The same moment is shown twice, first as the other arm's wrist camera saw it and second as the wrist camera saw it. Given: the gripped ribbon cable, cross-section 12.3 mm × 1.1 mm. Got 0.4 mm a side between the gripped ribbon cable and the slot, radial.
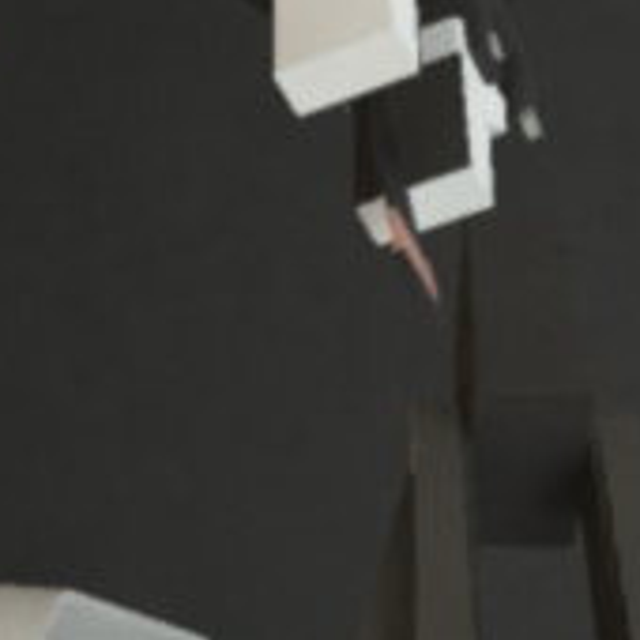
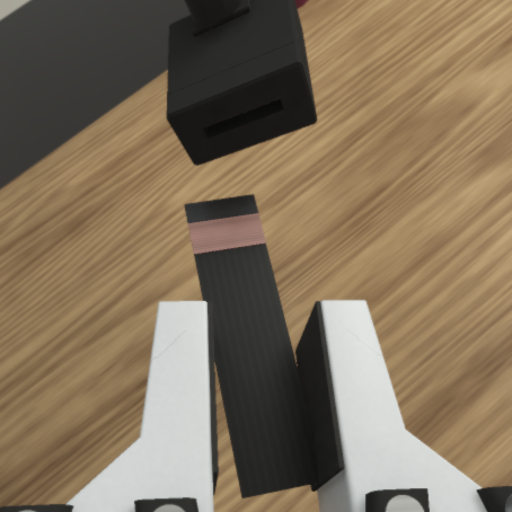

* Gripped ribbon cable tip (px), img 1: [424, 306]
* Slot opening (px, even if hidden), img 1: [509, 294]
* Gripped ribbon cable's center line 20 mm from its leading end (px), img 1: [393, 180]
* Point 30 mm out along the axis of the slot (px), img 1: [492, 122]
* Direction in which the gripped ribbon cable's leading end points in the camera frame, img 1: [0.17, 0.67, -0.72]
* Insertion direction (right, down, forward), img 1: [0.00, 0.60, -0.80]
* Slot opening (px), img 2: [242, 120]
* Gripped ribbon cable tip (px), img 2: [219, 201]
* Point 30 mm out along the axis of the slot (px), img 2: [253, 275]
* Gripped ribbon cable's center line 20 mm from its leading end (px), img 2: [242, 303]
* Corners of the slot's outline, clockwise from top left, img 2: [202, 130], [280, 100], [283, 111], [207, 139]
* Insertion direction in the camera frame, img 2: [-0.04, -0.91, 0.42]
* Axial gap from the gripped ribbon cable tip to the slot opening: 6.2 mm
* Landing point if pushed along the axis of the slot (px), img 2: [218, 174]
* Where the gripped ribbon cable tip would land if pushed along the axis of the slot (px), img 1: [426, 346]

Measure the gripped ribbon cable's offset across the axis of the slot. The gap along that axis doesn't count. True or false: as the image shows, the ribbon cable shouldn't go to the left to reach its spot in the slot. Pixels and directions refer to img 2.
True

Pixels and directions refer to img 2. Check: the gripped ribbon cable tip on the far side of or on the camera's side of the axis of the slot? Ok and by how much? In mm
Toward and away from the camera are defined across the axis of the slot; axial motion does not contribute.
10.7 mm to the far side

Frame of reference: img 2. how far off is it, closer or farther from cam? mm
farther, 10.7 mm

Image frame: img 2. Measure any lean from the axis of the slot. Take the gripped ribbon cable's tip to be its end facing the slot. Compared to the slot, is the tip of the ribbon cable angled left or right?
Left.

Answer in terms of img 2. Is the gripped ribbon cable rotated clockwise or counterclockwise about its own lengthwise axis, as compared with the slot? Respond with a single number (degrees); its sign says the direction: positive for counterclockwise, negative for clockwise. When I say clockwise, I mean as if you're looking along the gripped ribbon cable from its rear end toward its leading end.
-23

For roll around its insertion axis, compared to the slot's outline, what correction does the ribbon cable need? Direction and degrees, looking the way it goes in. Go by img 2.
Counterclockwise 23°

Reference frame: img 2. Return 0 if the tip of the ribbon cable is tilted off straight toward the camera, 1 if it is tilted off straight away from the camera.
0

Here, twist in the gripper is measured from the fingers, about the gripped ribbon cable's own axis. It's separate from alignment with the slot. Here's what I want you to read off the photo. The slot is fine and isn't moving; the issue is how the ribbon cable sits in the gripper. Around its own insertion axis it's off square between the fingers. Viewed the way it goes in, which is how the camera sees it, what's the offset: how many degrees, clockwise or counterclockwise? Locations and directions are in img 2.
2 degrees counterclockwise

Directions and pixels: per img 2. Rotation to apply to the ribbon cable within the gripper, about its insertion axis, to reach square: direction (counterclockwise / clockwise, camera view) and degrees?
clockwise, 2°

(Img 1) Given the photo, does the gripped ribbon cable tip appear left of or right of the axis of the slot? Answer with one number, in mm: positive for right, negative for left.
-9.3

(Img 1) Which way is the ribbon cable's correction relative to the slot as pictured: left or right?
Right

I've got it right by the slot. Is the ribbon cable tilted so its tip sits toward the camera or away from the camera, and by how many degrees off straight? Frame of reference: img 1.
Tip away from the camera, 7°
